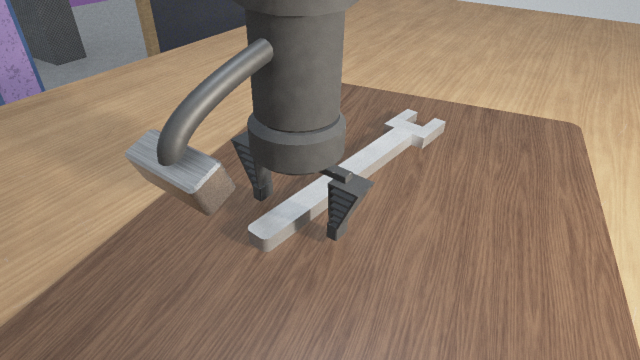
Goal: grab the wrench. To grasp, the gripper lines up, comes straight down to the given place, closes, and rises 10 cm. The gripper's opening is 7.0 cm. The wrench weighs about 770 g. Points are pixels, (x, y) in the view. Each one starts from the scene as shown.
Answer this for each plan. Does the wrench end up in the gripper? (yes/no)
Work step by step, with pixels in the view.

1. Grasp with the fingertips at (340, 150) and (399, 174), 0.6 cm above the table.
Way in: clear.
The fingers overlap it by 0.7 cm from their tips.
Width at the pads: 2.3 cm
Once gripped, the pads press on it head-on.
Weight: about 770 g
Center of mass: (366, 162), 0.3 cm horizontally from the middle of where it's gripped
The pads can hold that.
Answer: yes

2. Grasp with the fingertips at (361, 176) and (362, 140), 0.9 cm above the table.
Way in: a finger hits the wrench at (355, 172).
Answer: no

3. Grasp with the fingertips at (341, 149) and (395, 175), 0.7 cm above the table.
Way in: clear.
The fingers overlap it by 0.7 cm from their tips.
Width at the pads: 2.3 cm
Once gripped, the pads press on it head-on.
Weight: about 770 g
Center of mass: (366, 162), 0.1 cm horizontally from the middle of where it's gripped
The pads can hold that.
Answer: yes

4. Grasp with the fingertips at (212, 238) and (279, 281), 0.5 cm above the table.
Way in: clear.
Between the pads: nothing. They close 1.1 cm to the side of it.
Answer: no

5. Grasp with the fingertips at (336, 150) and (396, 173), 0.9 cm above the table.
Way in: clear.
The fingers overlap it by 0.5 cm from their tips.
Width at the pads: 2.3 cm
Once gripped, the pads press on it head-on.
Weight: about 770 g
Center of mass: (366, 162), 0.3 cm horizontally from the middle of where it's gripped
The pads can hold that.
Answer: yes
